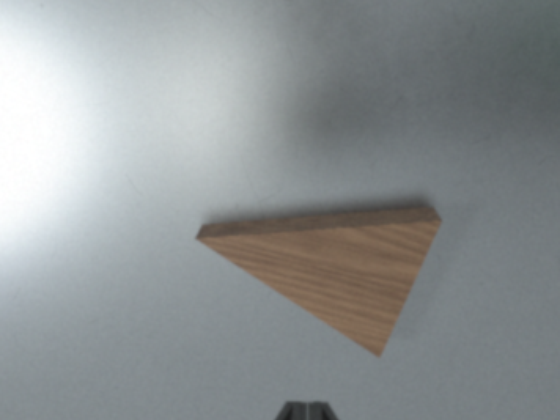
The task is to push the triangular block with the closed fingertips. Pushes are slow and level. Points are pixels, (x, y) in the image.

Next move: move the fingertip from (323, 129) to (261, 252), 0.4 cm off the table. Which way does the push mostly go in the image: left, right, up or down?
down

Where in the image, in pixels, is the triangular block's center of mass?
(338, 268)

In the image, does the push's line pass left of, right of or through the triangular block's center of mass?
Left of it

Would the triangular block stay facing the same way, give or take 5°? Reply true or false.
false
